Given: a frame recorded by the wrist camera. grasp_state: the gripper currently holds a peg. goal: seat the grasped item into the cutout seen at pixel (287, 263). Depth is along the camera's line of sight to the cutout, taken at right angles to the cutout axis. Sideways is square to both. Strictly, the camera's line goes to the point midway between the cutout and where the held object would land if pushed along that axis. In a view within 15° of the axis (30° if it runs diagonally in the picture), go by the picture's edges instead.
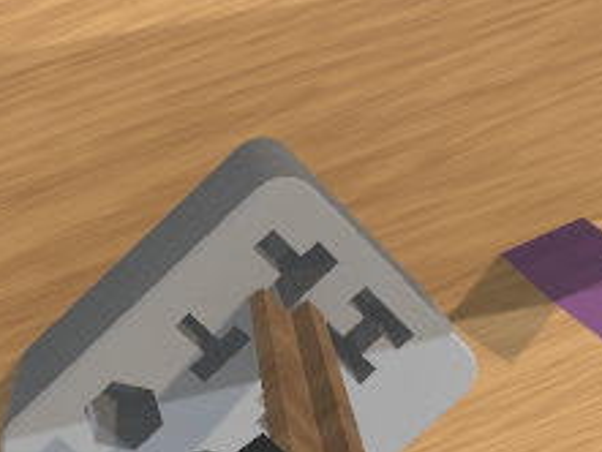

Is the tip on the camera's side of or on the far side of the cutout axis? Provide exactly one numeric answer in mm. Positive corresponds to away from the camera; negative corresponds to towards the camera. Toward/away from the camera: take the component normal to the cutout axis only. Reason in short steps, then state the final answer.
Tip at (277, 312), cutout at (287, 263)
Gap along the axis ≈ 1.4 mm
Pushed straight in, it lands at (276, 309)
Its miss has a component of 39.0 px away from the camera
Scale that way ≈ 4.73 px/mm
Offset = 39.0 / 4.73 = 8.2 mm
So: 8.2
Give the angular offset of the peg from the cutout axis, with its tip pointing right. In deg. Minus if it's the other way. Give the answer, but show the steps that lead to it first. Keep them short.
Tip at (277, 312)
30 mm back along its center line: (292, 385)
If it were straight, that would be at (302, 378)
The difference has a component of 11.8 px left
At about 5.94 px/mm, that's 11.8 / 5.94 = 2.0 mm
Its rear end leans asin(2.0 / 30) = 4° that way, so its tip points right
So: 4
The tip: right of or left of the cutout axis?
left
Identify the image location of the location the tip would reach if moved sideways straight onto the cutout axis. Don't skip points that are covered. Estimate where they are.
(288, 265)
